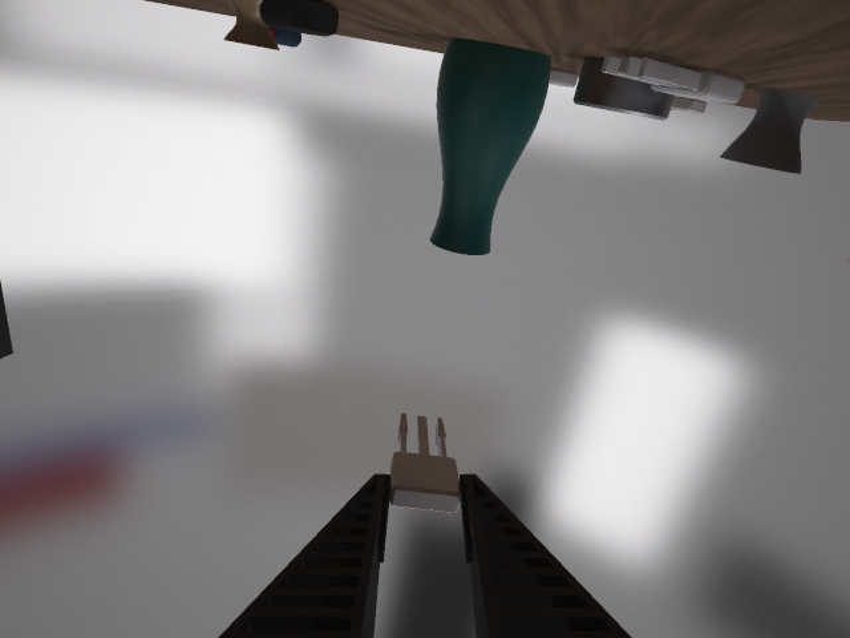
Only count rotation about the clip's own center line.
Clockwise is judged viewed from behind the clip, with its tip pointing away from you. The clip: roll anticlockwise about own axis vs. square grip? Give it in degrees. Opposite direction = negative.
-10
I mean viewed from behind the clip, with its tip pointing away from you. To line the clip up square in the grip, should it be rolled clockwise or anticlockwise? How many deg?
anticlockwise, 10 deg
